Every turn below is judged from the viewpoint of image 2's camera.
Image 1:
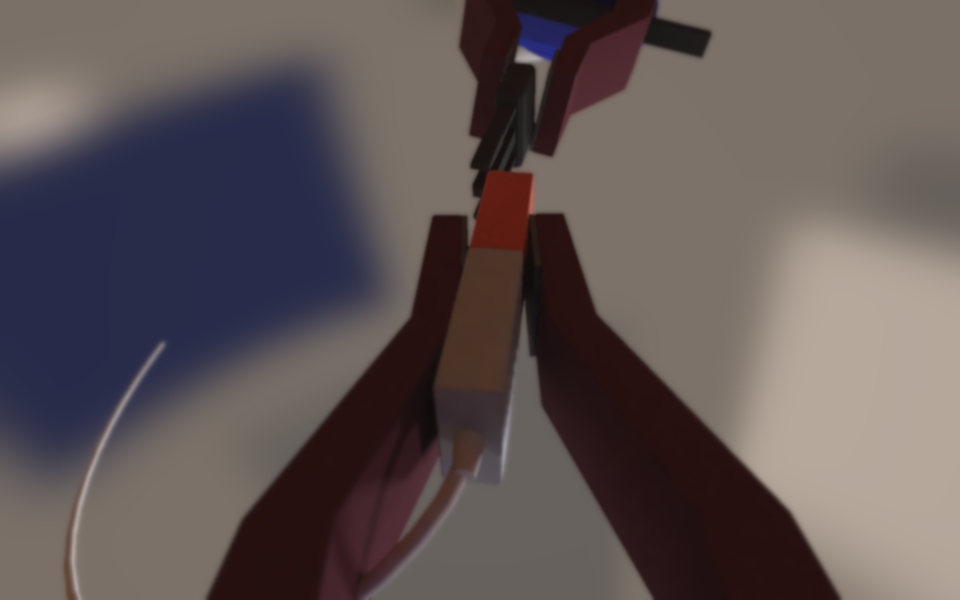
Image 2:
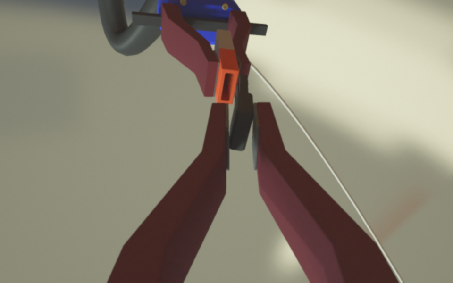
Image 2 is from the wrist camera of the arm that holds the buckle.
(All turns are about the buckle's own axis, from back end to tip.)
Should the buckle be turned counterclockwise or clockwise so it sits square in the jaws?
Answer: counterclockwise
